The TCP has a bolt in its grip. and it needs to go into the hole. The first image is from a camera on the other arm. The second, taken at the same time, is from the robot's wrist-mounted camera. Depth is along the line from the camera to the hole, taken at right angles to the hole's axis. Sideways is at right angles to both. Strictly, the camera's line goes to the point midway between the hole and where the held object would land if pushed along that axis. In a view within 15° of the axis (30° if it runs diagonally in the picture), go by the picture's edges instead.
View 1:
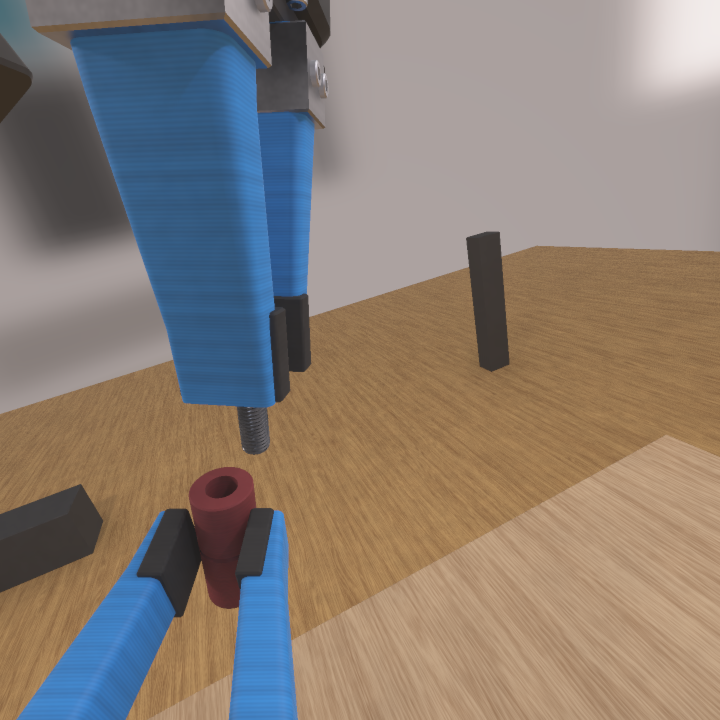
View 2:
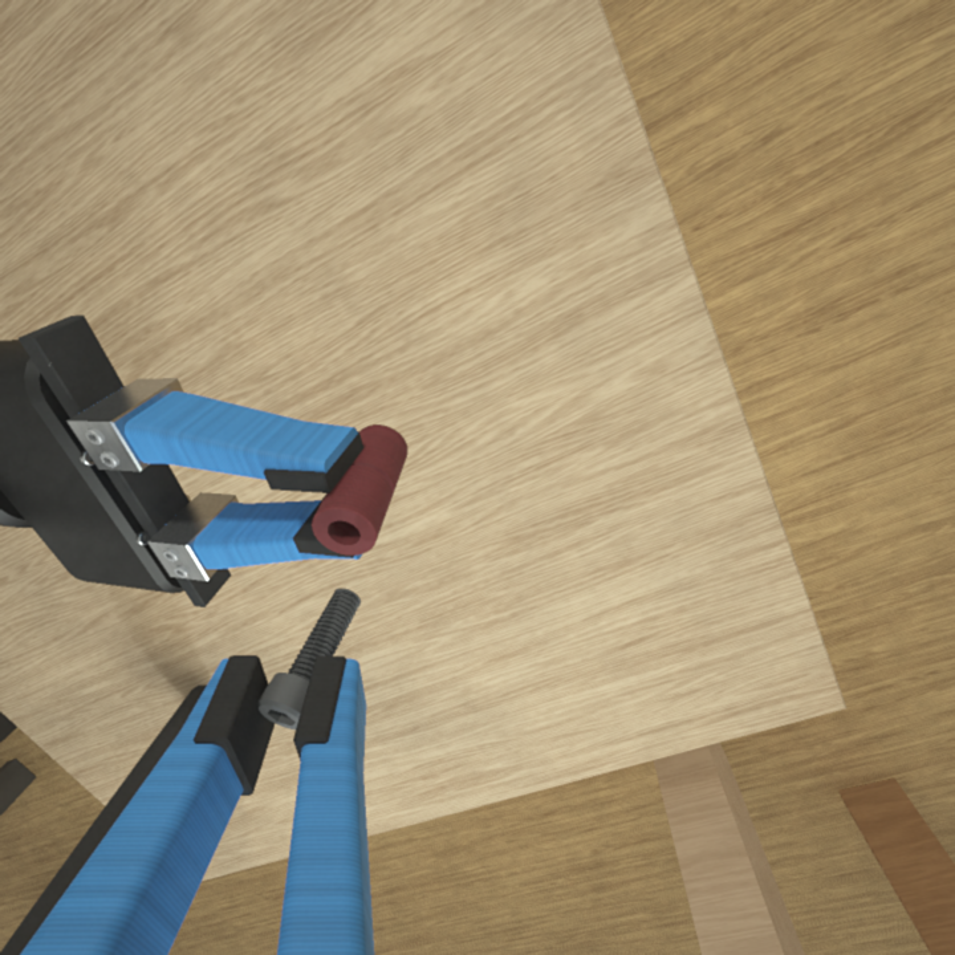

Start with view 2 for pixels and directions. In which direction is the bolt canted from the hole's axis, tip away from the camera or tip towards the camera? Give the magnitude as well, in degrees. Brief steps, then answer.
If it were straight, the bolt would be seen about 54° from end-on
It's seen about 61° from end-on
Its tail end leans 61 - 54 = 7° away from the camera, so its tip points towards the camera
So: 7° towards

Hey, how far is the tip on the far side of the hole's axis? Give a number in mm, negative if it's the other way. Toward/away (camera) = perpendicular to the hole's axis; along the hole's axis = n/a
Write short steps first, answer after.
View 2: tip at (348, 596), hole at (343, 533)
View 1: tip at (256, 444), hole at (221, 486)
Let g be the gap along the axis, d the offset away from view 2's camera, and s the offset to the right in view 2
s ≈ 7.5 mm
In view 2 it looks 15.1 mm out along the axis: 0.74 g + 0.67 d - 0.02 s = 15.1
In view 1 it looks 9.0 mm out along the axis: 0.76 g - 0.52 d + 0.39 s = 9.0
Solving: g = 13.4 mm, d = 7.9 mm
So: 7.9

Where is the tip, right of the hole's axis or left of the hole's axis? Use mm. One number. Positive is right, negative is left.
7.5

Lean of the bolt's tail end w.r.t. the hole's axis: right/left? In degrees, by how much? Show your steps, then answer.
Tip at (348, 596)
30 mm back along its center line: (289, 703)
If it were straight, that would be at (308, 702)
The difference has a component of 16.9 px left
At about 4.52 px/mm, that's 16.9 / 4.52 = 3.7 mm
Its tail end leans asin(3.7 / 30) = 7° that way, so its tip points right
So: 7° left
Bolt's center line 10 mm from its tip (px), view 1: (253, 419)
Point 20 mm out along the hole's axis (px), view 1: (213, 430)
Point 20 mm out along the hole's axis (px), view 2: (319, 589)
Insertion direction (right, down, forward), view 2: [0.10, -0.61, 0.79]
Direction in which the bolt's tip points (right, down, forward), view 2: [0.27, -0.64, 0.72]
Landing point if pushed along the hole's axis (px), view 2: (362, 559)
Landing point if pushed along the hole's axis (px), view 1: (259, 481)

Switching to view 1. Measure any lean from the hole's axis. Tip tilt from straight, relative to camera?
10° away from the camera.

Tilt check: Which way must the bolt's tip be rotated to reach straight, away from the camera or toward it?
The tip must be rotated 10° toward the camera.
